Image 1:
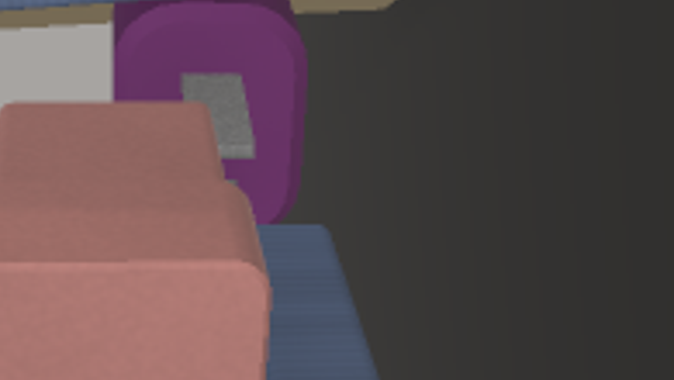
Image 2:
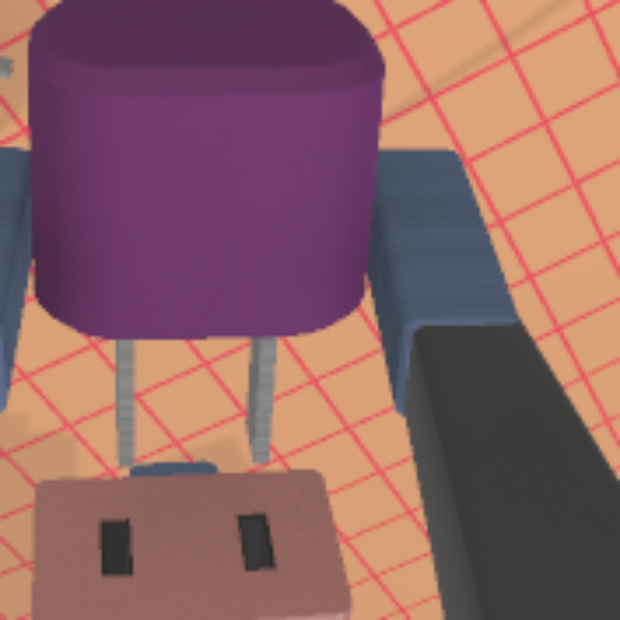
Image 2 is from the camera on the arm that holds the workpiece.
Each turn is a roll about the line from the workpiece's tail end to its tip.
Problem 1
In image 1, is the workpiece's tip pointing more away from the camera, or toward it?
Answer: toward
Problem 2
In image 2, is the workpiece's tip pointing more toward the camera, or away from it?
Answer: away
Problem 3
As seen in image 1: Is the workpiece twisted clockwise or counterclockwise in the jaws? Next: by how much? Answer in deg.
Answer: clockwise, 4°
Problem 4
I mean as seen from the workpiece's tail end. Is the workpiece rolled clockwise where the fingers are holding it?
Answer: no
